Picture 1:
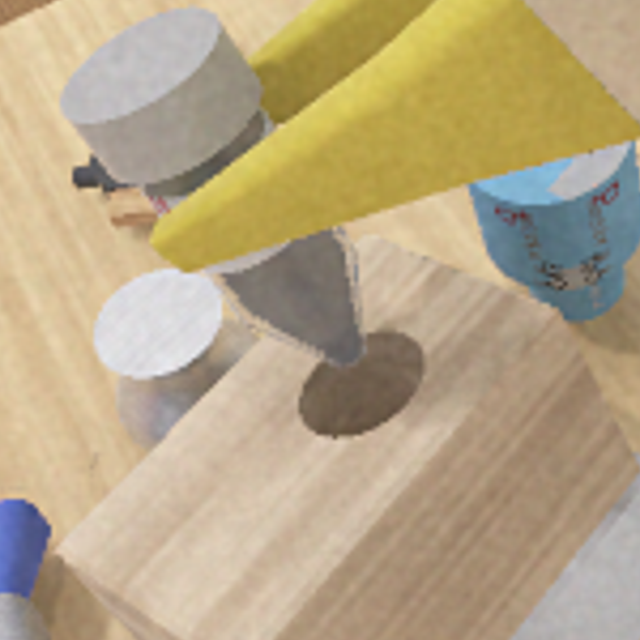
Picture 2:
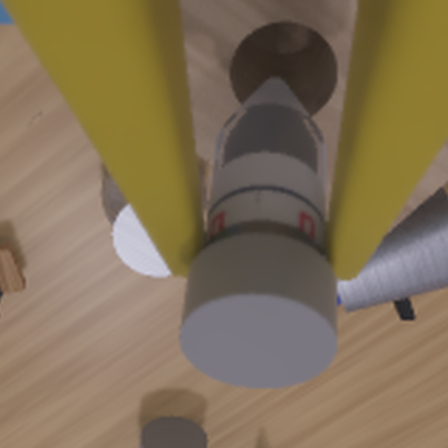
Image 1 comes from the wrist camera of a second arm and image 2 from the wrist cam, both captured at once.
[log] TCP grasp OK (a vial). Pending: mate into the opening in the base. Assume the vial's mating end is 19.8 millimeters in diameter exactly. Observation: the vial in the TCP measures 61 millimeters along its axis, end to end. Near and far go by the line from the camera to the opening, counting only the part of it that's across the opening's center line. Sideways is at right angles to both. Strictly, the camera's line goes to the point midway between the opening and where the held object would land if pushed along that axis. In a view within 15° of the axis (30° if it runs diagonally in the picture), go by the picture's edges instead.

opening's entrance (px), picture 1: (361, 383)
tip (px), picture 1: (351, 356)
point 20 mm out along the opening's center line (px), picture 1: (307, 299)
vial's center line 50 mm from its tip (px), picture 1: (183, 123)
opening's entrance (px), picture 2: (283, 76)
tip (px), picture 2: (274, 89)
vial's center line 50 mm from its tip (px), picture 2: (261, 289)
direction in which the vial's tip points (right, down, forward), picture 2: [0.05, -0.86, 0.51]
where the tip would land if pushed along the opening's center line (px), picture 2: (274, 76)
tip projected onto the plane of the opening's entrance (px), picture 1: (363, 374)
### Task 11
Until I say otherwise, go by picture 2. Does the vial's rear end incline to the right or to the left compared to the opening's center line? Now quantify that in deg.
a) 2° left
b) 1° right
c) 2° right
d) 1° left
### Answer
a
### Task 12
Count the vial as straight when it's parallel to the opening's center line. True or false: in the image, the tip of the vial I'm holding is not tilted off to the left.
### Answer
True
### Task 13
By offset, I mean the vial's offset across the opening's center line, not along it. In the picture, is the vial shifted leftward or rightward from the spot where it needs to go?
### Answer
It's shifted leftward.
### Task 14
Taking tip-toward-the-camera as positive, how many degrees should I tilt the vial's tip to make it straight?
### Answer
-4 degrees
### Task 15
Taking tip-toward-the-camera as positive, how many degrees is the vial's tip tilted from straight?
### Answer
4 degrees
